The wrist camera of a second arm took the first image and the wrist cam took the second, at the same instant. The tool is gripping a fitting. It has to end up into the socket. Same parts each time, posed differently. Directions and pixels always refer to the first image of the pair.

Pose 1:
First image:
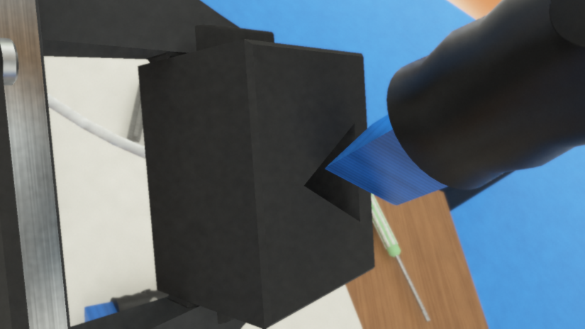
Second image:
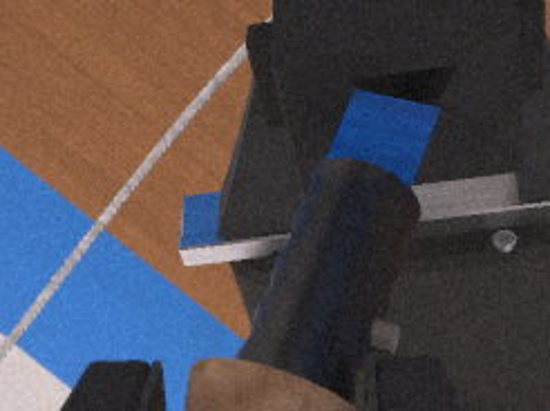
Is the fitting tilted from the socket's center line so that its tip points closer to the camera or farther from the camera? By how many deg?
Farther, 17 degrees
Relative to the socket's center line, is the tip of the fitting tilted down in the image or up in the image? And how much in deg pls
Down, 20 degrees
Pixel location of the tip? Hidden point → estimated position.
(363, 166)
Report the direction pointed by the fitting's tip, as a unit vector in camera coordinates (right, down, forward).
[-0.48, 0.36, 0.80]

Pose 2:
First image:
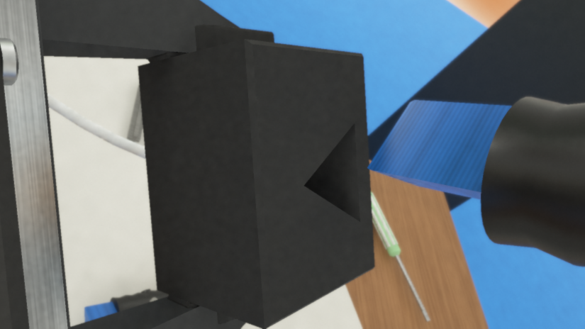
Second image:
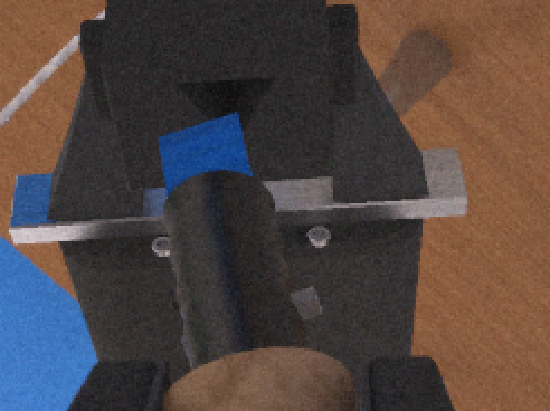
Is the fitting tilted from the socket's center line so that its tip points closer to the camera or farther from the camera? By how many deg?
Farther, 4 degrees
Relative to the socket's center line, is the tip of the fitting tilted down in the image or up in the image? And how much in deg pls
Up, 8 degrees
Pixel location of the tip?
(397, 151)
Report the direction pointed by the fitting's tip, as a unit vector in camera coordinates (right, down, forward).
[-0.67, -0.14, 0.73]

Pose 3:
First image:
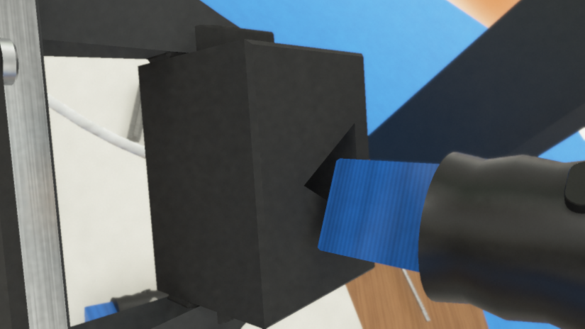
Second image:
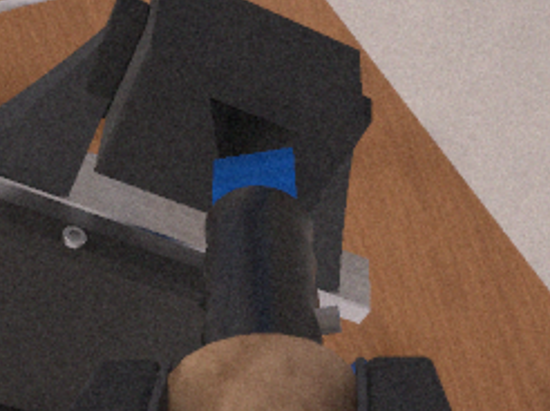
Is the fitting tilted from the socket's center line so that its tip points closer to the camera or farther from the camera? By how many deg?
Closer, 2 degrees
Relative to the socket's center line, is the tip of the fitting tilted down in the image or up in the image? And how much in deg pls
Up, 2 degrees
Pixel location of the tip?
(340, 209)
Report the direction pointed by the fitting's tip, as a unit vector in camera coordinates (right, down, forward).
[-0.75, -0.04, 0.66]

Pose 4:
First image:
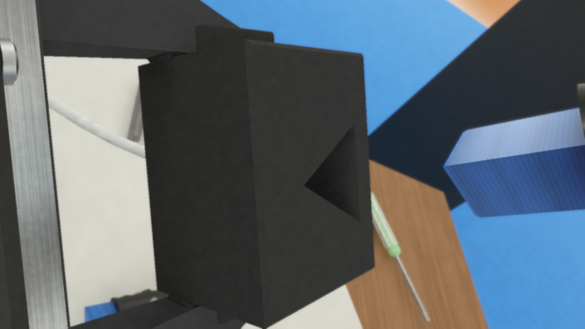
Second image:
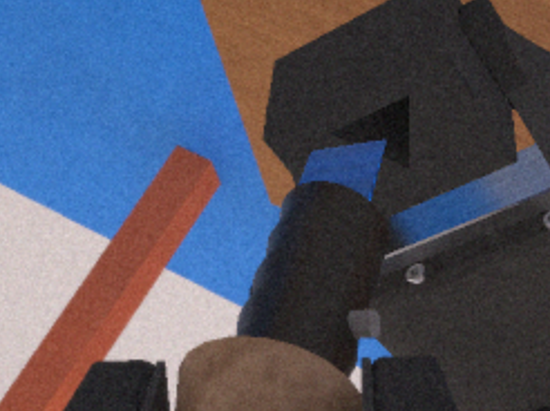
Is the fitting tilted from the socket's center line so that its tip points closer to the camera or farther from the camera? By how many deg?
Closer, 3 degrees
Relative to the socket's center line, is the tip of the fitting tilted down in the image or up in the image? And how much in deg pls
Down, 10 degrees
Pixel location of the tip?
(461, 171)
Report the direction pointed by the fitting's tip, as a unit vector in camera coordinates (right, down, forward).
[-0.76, 0.18, 0.63]

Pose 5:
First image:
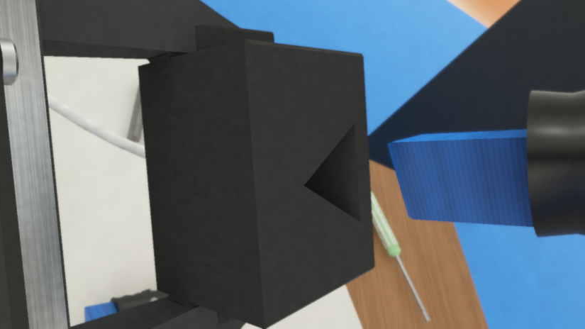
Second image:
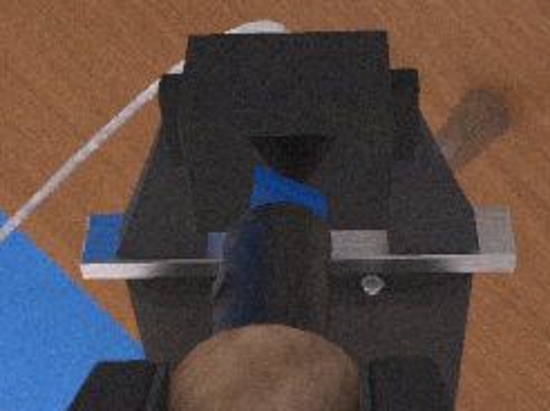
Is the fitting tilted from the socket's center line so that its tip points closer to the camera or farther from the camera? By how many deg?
Closer, 7 degrees
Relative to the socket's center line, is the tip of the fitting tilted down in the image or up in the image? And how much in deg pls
Down, 1 degree
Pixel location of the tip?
(405, 165)
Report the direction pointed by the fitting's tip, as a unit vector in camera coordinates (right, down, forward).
[-0.81, 0.03, 0.59]

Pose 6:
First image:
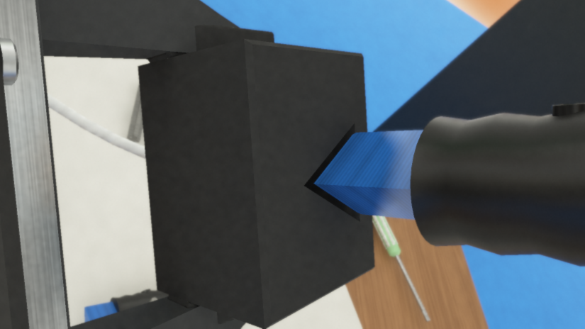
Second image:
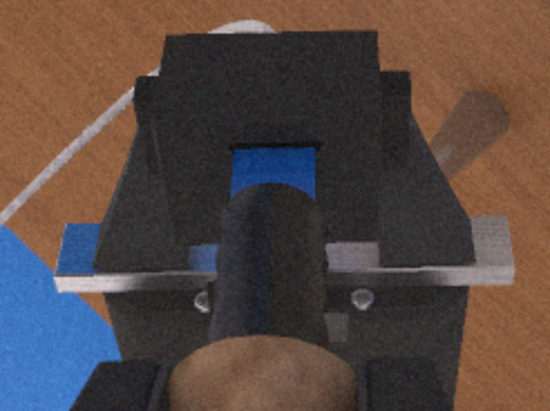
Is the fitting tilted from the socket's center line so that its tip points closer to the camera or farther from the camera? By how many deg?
0 degrees
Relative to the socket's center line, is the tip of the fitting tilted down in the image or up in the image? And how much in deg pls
0 degrees
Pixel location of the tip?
(342, 176)
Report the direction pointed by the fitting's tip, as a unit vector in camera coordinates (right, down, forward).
[-0.73, 0.01, 0.68]
